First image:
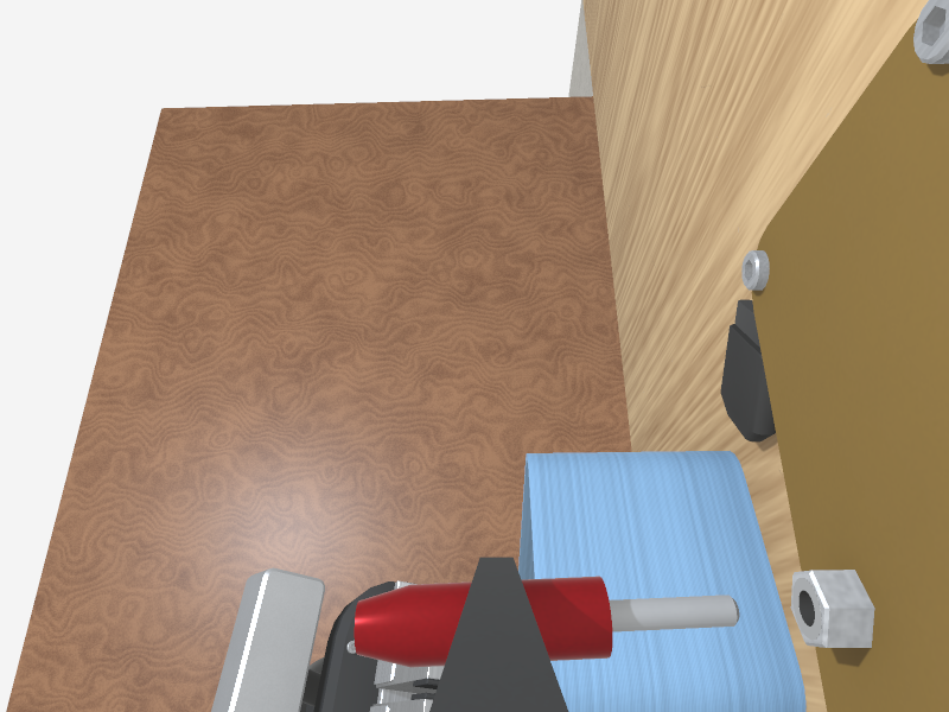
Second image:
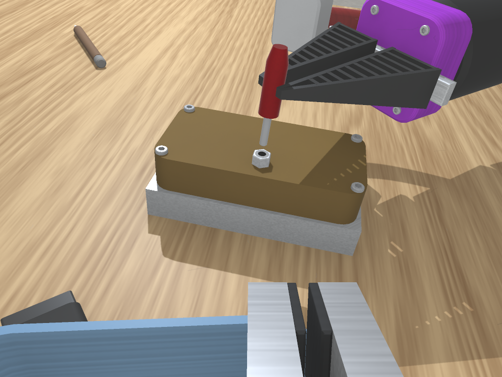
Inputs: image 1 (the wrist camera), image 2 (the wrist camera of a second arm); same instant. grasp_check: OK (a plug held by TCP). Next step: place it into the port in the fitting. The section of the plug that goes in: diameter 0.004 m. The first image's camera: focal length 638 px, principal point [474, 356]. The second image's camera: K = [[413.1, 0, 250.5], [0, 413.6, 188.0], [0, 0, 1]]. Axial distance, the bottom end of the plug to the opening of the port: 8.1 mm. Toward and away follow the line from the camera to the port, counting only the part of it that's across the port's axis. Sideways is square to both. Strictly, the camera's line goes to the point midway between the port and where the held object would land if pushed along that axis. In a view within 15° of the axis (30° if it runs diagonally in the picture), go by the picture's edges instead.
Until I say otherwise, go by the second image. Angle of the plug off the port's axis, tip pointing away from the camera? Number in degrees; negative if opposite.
-2.0

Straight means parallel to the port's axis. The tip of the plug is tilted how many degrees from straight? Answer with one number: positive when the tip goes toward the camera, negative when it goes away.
+2.0°

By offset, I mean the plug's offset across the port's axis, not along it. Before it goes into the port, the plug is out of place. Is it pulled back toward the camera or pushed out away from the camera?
Pulled back

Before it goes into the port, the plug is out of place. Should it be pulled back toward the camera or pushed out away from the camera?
Pushed out

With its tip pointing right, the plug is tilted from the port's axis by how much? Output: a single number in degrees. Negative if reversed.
-2.2

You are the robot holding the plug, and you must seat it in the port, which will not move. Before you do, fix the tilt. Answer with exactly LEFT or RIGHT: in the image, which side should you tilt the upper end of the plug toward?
LEFT
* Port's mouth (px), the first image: [806, 608]
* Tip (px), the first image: [735, 610]
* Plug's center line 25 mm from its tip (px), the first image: [552, 618]
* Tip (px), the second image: [262, 144]
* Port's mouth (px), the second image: [262, 153]
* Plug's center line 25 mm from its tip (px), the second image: [270, 100]
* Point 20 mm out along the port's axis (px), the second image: [266, 121]
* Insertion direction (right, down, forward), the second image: [-0.09, 0.77, 0.63]
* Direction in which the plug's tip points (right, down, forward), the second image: [-0.13, 0.79, 0.60]
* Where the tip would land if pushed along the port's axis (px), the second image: [261, 157]
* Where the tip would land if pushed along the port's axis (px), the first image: [795, 609]
